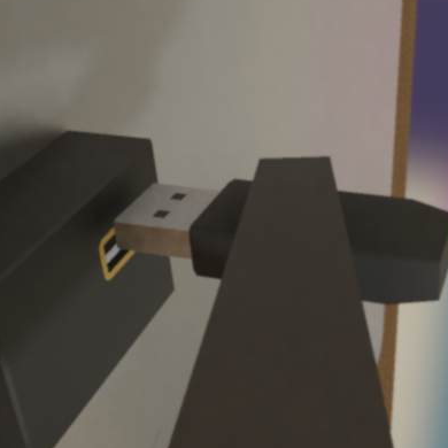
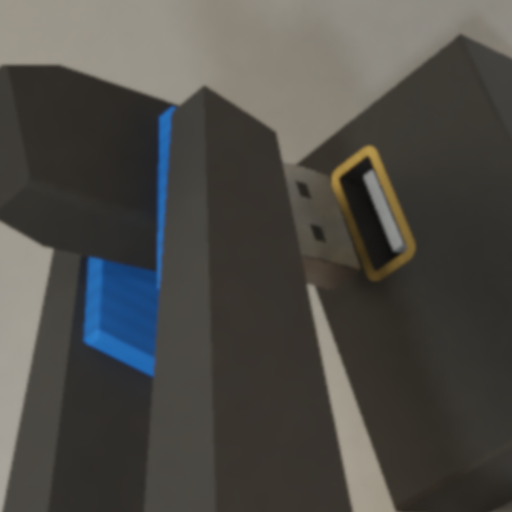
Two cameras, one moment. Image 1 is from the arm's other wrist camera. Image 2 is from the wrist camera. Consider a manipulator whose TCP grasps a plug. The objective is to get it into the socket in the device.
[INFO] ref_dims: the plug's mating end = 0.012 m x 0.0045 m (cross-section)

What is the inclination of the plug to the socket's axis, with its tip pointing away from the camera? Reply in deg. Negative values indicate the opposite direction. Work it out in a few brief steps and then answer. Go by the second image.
If it were straight, the plug would be seen about 41° from end-on
It's seen about 41° from end-on
Its rear end leans 41 - 41 = 0°
So: 0
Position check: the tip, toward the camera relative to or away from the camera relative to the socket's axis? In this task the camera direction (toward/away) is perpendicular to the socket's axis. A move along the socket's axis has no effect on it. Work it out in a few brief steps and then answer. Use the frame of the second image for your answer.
The second image: tip at (330, 232), socket at (372, 212)
The first image: tip at (135, 214), socket at (126, 237)
Let g be the gap along the axis, d the offset away from the second image's camera, and s the offset downward in the second image
s ≈ 3.2 mm
In the second image it looks 3.6 mm out along the axis: 0.64 g + 0.77 d - 0.01 s = 3.6
In the first image it looks -3.3 mm across the axis (down is positive): -0.99 d - 0.16 s = -3.3
Solving: g = 2.3 mm, d = 2.8 mm
So: away
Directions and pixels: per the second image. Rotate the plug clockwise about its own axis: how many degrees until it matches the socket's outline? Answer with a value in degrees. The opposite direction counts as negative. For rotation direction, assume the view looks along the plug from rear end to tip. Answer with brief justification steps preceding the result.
Across its tip, its midline runs from (314, 185) to (347, 281)
Matched to the socket, that would run from (313, 186) to (348, 280)
So it's rolled about 2° clockwise
So: -2
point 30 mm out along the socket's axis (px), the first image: (324, 265)
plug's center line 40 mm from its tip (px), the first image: (414, 251)
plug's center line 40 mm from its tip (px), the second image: (35, 149)
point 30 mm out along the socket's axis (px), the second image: (168, 150)
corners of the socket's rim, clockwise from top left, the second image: (337, 177), (369, 153), (408, 249), (375, 273)
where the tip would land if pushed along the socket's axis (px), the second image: (344, 235)
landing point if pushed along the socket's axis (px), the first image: (121, 212)
